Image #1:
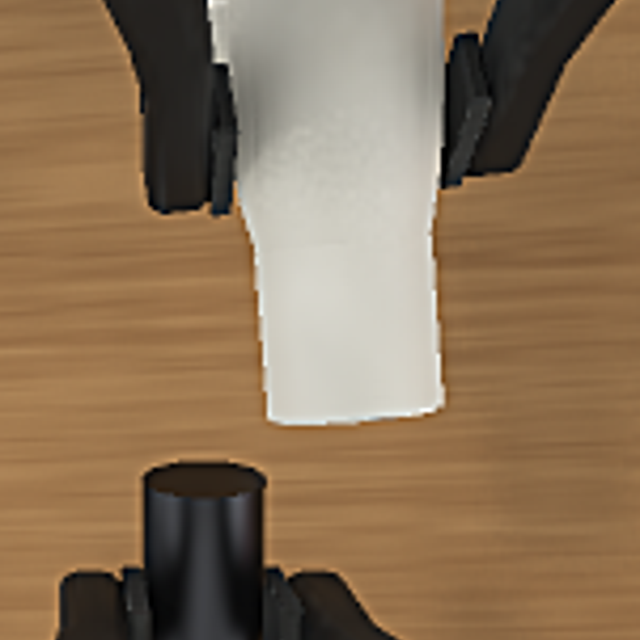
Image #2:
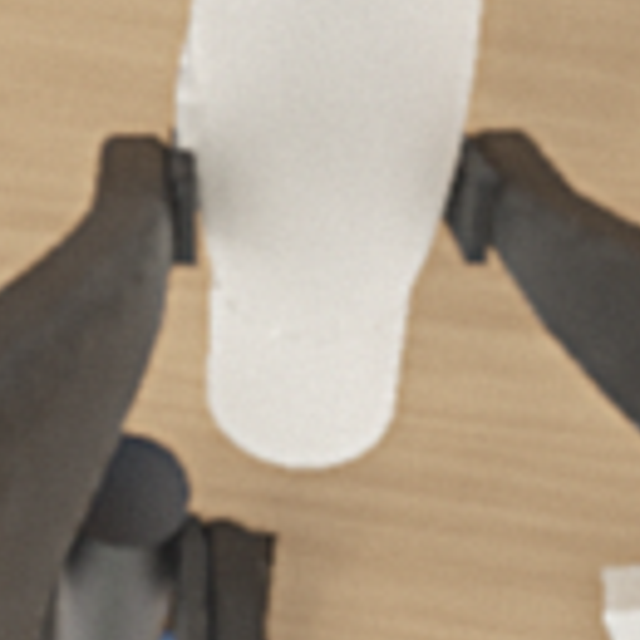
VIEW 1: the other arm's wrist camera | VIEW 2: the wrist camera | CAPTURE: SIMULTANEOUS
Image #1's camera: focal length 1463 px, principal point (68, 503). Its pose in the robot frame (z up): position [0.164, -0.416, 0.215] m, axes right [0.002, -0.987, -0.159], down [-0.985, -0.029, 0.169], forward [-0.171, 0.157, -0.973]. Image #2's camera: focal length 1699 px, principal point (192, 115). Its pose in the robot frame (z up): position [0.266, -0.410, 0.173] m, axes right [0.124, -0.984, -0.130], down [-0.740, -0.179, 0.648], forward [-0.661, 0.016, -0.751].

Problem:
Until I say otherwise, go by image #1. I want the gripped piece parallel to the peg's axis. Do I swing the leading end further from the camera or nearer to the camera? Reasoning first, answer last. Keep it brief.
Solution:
If it were straight, the gripped piece would be seen about 75° from end-on
It's seen about 84° from end-on
Its rear end leans 84 - 75 = 9° further from the camera, so its leading end points nearer to the camera
Final answer: Further
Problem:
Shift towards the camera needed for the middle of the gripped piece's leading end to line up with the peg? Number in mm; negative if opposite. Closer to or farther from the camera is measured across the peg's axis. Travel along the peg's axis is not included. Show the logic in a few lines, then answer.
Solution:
Image #1: leading end at (354, 413), peg at (203, 478)
Image #2: leading end at (300, 394), peg at (127, 489)
Let g be the gap along the axis, d the offset away from image #1's camera, and s the offset to the right in image #1
s ≈ 13.7 mm
In image #1 it looks 6.3 mm out along the axis: 0.95 g + 0.31 d - 0.02 s = 6.3
In image #2 it looks 10.5 mm out along the axis: 0.45 g + 0.89 d - 0.01 s = 10.5
Solving: g = 3.6 mm, d = 10.1 mm
Final answer: 10.1
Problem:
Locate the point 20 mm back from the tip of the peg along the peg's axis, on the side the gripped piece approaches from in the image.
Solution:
(205, 260)
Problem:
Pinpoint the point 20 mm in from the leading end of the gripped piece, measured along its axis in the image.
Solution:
(339, 202)
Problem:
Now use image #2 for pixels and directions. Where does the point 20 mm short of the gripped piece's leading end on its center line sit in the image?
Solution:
(315, 233)
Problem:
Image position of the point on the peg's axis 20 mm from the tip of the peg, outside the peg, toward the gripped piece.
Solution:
(146, 372)
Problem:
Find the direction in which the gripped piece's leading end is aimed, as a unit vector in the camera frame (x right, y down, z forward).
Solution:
[-0.02, 0.76, 0.64]
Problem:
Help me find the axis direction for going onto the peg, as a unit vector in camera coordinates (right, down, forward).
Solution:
[-0.10, 0.63, 0.77]
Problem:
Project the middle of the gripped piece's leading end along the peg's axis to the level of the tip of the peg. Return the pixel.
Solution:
(294, 414)
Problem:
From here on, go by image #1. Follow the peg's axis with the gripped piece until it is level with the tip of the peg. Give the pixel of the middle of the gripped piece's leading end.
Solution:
(353, 449)
